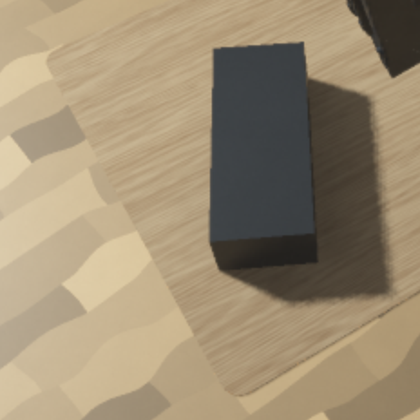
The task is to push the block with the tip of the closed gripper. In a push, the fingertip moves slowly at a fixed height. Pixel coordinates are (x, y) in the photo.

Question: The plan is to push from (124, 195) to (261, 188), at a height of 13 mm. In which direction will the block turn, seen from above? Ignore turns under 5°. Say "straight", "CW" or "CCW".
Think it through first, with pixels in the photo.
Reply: In the photo, it goes mostly right.
The center of mass is at (263, 150).
The push's line passes below the center of mass.
Pushing right, below the center of mass, turns it counterclockwise.
Answer: CCW
